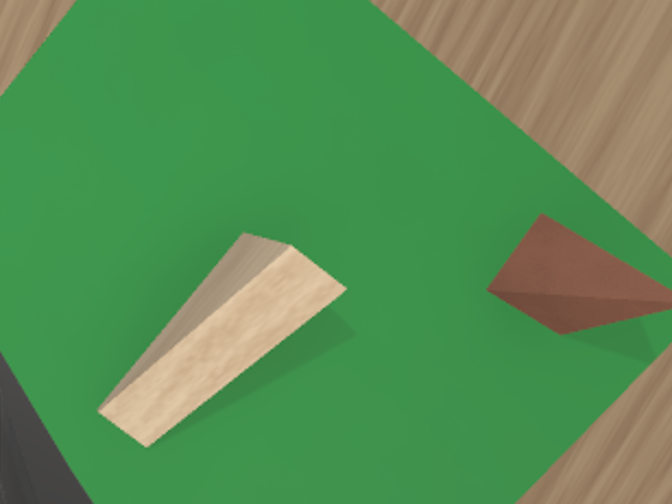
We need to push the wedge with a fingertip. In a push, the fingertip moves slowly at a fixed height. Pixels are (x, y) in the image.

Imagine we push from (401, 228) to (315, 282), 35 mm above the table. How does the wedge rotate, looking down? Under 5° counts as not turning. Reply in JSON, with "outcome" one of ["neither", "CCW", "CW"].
{"outcome": "neither"}
